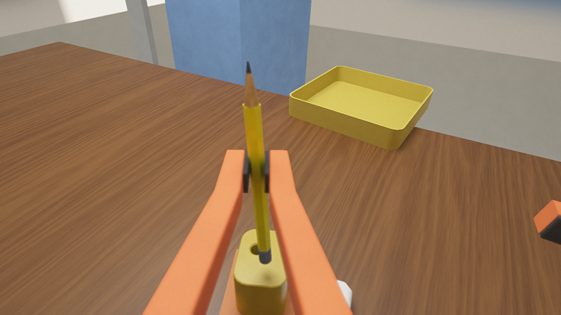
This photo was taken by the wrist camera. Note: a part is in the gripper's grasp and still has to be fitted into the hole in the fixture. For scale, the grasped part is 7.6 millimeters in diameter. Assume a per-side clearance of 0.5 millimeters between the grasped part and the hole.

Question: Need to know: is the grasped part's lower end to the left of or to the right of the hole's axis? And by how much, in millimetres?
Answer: Right, 5.2 mm

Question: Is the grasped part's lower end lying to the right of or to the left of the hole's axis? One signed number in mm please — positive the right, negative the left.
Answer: 5.2
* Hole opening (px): (257, 248)

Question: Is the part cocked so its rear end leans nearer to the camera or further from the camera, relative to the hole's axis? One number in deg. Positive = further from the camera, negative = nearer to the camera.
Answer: 0

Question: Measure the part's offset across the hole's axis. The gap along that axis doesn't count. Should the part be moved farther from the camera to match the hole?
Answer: Yes
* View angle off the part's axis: 37 deg
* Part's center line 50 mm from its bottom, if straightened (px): (266, 197)
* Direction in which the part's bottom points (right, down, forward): [0.03, 0.82, 0.58]
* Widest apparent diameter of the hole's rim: 13 px
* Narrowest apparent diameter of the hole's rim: 11 px
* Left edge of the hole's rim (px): (250, 249)

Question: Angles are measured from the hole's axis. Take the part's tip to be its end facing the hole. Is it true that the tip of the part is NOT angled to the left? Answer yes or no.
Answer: yes

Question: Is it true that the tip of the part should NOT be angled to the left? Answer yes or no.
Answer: no
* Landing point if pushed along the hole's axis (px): (265, 270)
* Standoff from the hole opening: 10.3 mm
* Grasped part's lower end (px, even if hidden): (265, 260)
